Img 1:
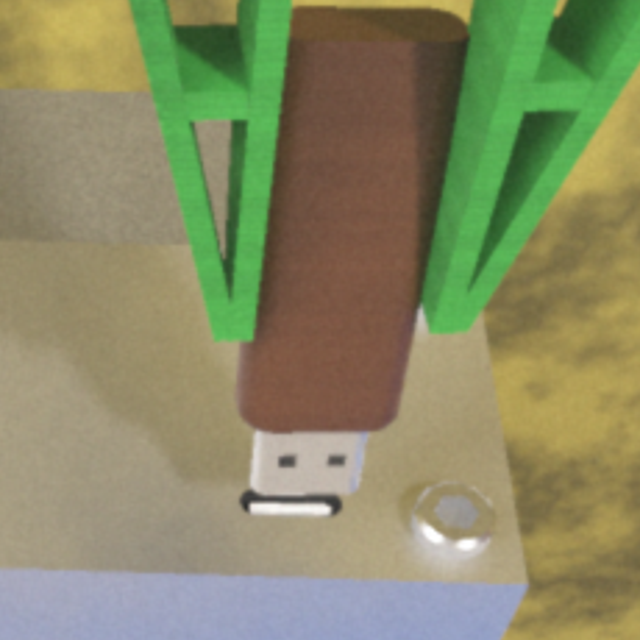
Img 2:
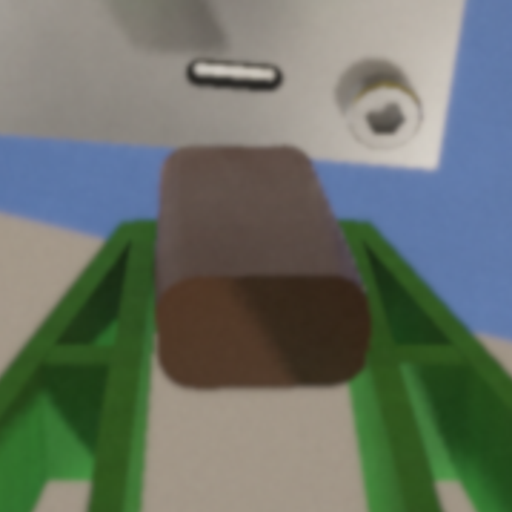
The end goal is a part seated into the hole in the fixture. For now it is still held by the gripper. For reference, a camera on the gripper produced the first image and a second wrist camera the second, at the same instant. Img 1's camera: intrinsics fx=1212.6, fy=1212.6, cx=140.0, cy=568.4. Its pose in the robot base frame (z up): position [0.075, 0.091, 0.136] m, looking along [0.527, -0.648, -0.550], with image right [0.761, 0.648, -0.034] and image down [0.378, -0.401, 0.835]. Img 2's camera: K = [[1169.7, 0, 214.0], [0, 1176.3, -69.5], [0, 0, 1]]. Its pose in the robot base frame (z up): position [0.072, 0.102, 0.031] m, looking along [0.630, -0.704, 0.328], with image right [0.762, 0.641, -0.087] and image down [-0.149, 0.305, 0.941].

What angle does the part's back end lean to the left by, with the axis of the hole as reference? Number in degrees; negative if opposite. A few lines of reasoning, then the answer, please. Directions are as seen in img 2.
Tip at (232, 159)
30 mm back along its center line: (258, 305)
If it were straight, that would be at (240, 431)
The difference has a component of 22.2 px to the right
At about 17.85 px/mm, that's 22.2 / 17.85 = 1.2 mm
Its back end leans asin(1.2 / 30) = 2° that way, so its tip points to the left
Answer: -2

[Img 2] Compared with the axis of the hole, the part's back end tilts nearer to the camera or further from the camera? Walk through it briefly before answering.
If it were straight, the part would be seen about 30° from end-on
It's seen about 15° from end-on
Its back end leans 30 - 15 = 15° nearer to the camera, so its tip points further from the camera
Answer: nearer

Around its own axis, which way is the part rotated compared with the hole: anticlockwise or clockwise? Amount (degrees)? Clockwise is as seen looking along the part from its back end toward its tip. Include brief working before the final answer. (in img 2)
Across its tip, its midline runs from (182, 159) to (283, 158)
Matched to the hole, that would run from (182, 155) to (282, 162)
So it's rolled about 5° anticlockwise
Answer: 5° anticlockwise

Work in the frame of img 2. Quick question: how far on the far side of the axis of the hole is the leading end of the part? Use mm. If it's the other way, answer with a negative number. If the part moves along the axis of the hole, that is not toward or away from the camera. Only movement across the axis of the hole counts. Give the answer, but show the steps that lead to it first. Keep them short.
Img 2: tip at (232, 159), hole at (234, 75)
Img 1: tip at (304, 486), hole at (290, 502)
Let g be the gap along the axis, d the offset away from img 2's camera, and s the offset to the right in img 2
s ≈ -0.4 mm
In img 2 it looks 6.7 mm out along the axis: 0.44 g + 0.9 d = 6.7
In img 1 it looks 1.4 mm out along the axis: 0.6 g - 0.76 d + 0.24 s = 1.4
Solving: g = 7.4 mm, d = 3.8 mm
Answer: 3.8
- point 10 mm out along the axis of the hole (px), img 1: (305, 424)
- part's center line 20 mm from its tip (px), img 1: (338, 242)
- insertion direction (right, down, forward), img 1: [-0.01, 0.55, 0.84]
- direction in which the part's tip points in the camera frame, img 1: [-0.02, 0.75, 0.66]
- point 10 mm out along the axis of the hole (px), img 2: (236, 133)
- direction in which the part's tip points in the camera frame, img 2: [-0.03, -0.07, 1.00]
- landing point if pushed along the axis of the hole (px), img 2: (231, 116)
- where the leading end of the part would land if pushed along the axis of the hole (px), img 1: (293, 540)
